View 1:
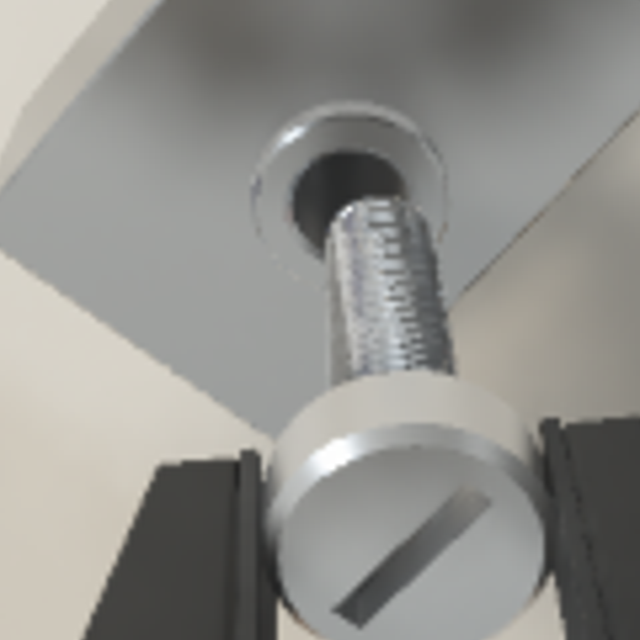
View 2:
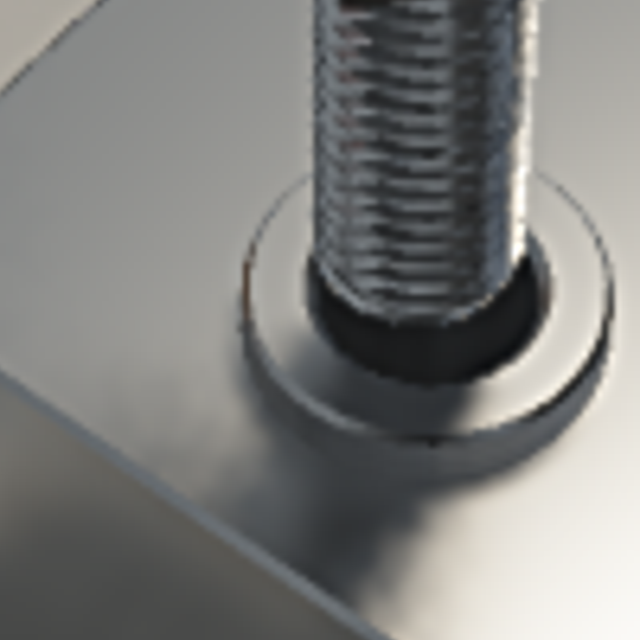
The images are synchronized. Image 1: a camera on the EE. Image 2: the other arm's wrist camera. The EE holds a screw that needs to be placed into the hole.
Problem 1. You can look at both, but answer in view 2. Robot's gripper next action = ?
Shift the screw 1 mm right and 2 mm to the far side. Then guide it straight in.
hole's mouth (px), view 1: (351, 207)
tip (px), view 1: (379, 245)
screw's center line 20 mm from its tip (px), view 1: (390, 351)
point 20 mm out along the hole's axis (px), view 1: (357, 304)
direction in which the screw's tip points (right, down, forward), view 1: [-0.03, -0.42, 0.91]
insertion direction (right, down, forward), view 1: [-0.03, -0.42, 0.91]
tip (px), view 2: (416, 244)
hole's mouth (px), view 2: (428, 285)
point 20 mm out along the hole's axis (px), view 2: (439, 28)
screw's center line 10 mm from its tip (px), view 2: (421, 114)
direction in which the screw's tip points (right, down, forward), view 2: [-0.03, 0.57, 0.82]
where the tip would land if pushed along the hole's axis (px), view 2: (413, 325)
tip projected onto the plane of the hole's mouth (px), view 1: (376, 215)
